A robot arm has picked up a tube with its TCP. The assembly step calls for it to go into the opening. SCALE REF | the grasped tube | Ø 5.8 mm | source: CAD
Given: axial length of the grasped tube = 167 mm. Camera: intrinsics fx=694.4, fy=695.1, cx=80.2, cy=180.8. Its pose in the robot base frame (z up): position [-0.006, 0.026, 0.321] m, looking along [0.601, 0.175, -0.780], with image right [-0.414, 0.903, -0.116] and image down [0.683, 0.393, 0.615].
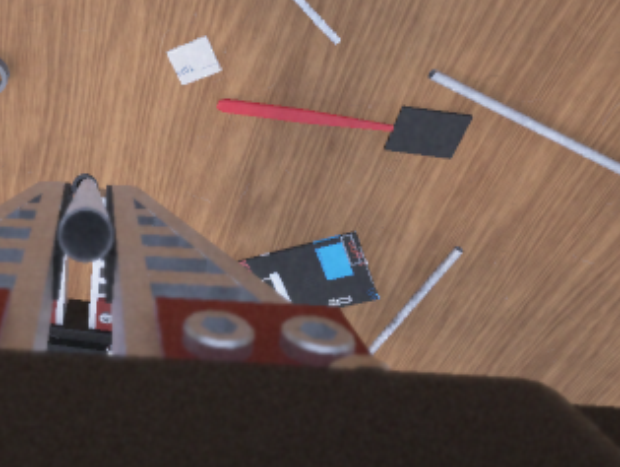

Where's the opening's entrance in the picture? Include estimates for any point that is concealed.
(85, 187)
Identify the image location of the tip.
(88, 187)
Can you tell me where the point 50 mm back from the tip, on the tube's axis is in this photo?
(87, 192)
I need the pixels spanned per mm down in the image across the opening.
2.8
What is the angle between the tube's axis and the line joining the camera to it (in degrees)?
2°
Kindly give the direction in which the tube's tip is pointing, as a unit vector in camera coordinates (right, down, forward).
[0.01, -0.02, 1.00]
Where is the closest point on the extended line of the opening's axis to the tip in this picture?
(85, 188)
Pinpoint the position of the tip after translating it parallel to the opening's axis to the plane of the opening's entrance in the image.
(88, 186)
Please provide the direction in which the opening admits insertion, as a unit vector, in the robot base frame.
[0.59, 0.17, -0.79]
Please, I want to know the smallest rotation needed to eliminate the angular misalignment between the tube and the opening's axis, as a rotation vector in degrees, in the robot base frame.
[0, 0, 0]
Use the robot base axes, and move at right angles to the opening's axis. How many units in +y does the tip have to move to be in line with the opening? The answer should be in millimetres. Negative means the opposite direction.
-0.8
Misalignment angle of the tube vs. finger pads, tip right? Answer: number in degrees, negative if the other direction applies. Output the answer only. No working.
0
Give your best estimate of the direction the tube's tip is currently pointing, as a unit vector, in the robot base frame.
[0.58, 0.18, -0.79]
